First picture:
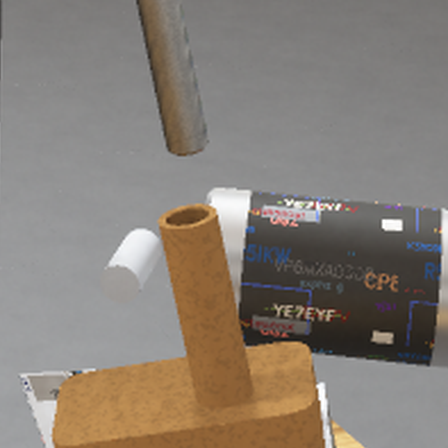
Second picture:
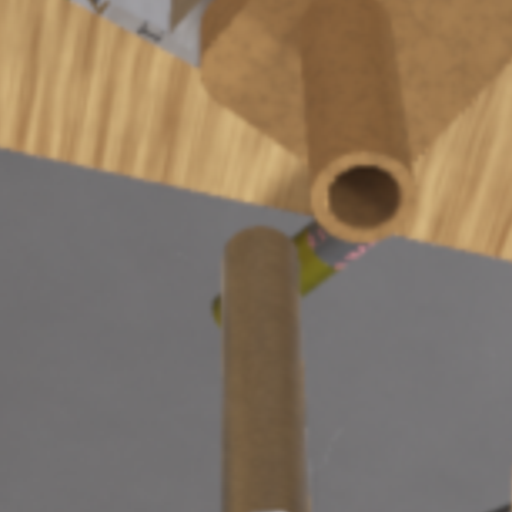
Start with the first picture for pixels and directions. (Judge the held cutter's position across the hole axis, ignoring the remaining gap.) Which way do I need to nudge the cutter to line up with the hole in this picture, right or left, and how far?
Left, 2 mm
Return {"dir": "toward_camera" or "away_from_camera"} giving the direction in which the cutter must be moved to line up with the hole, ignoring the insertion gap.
{"dir": "away_from_camera"}
